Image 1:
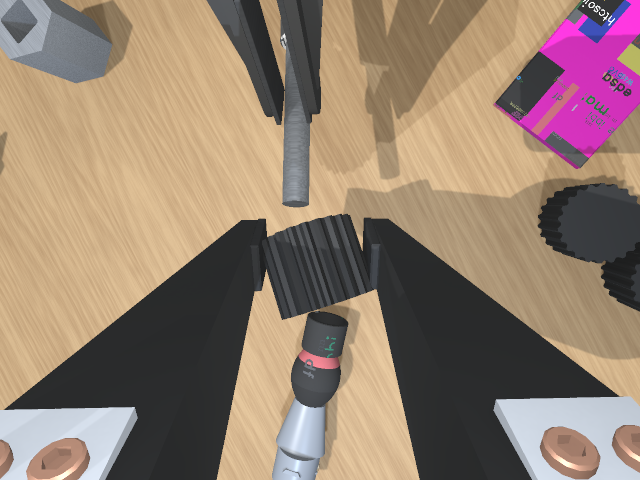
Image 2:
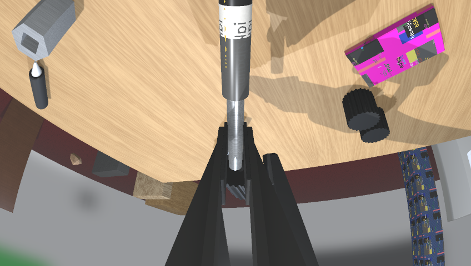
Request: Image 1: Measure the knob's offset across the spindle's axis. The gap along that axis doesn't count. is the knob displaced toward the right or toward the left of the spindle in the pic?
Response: toward the right
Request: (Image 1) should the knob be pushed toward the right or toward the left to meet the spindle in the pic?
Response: toward the left
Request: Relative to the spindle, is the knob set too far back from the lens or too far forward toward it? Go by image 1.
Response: Too far back from the lens, 3.5 mm.
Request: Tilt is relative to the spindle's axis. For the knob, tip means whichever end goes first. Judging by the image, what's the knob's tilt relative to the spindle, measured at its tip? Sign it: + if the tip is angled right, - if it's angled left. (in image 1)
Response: -18°
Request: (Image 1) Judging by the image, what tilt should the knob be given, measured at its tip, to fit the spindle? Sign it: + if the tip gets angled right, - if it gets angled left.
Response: 18°
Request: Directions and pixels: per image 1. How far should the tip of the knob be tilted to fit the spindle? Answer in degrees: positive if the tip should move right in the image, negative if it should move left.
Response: +18°
